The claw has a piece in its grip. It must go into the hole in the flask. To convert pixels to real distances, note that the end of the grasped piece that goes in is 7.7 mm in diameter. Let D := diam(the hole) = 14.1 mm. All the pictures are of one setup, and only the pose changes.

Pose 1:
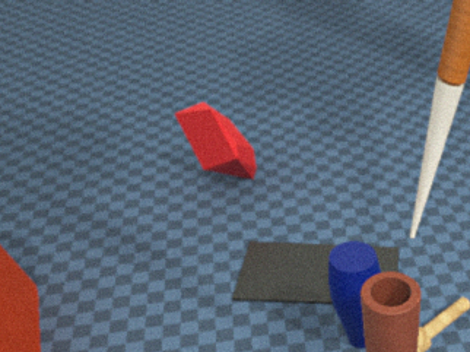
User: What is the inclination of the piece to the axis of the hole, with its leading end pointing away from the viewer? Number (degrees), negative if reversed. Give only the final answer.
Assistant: -2.9
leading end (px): (412,237)

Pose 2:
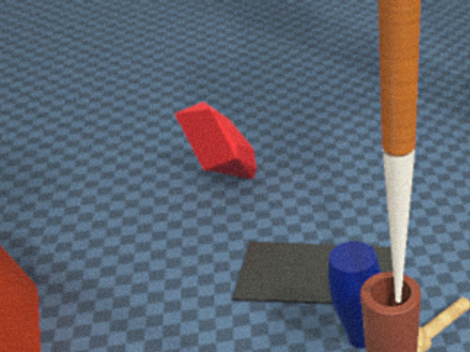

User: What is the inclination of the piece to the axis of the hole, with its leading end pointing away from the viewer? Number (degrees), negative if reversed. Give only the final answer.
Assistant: 0.0
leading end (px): (398,300)

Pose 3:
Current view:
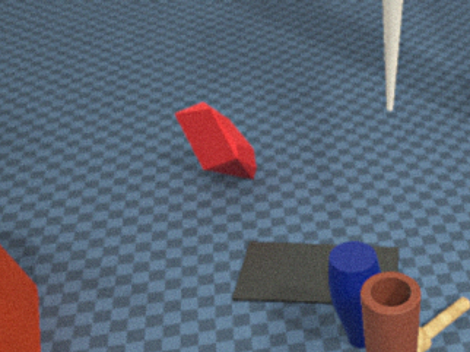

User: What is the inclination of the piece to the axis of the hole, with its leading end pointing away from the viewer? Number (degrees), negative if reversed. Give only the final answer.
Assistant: 7.4
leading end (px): (389,108)
